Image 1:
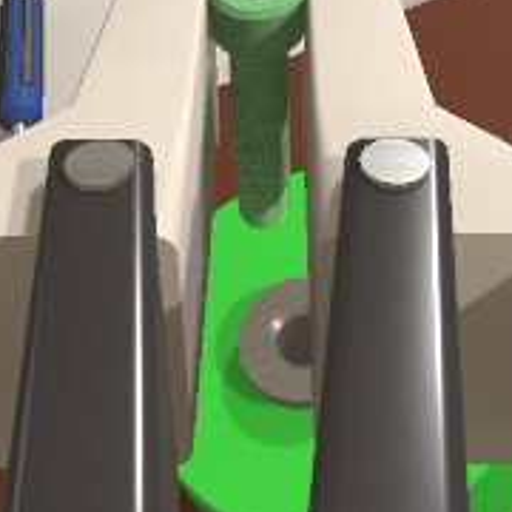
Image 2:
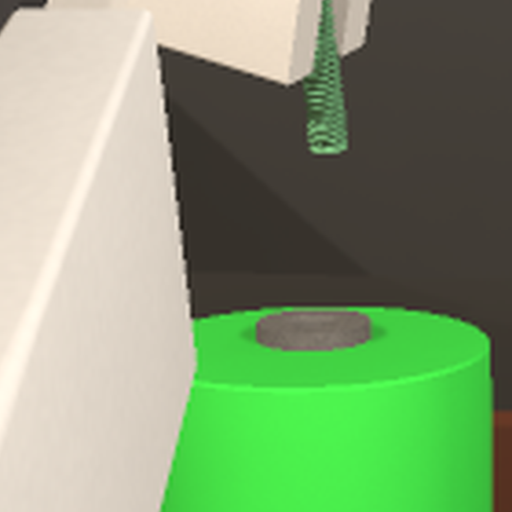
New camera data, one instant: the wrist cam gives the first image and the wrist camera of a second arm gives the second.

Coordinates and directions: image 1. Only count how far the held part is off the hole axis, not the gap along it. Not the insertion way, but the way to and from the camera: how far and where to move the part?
3 mm closer to the camera
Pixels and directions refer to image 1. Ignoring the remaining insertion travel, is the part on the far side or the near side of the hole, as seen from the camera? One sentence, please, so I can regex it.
It is on the far side.
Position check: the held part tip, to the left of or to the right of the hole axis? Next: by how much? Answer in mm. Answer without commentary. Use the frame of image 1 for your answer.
1 mm right
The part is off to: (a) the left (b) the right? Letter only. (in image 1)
b
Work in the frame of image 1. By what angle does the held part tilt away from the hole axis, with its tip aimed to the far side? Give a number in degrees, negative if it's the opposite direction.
3
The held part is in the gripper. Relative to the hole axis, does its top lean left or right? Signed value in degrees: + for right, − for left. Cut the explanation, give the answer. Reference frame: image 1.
10
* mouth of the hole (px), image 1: (301, 336)
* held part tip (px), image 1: (263, 208)
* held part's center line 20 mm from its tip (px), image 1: (260, 103)
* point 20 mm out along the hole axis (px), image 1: (273, 262)
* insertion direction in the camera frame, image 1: [0.18, 0.67, 0.72]
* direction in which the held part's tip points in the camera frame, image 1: [0.01, 0.68, 0.74]
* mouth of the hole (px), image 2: (313, 320)
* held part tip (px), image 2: (329, 148)
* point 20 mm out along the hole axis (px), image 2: (311, 192)
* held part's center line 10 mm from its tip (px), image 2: (321, 85)
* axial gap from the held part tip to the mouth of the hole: 27 mm
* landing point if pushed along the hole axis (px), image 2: (332, 322)
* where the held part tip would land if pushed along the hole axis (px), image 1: (301, 313)
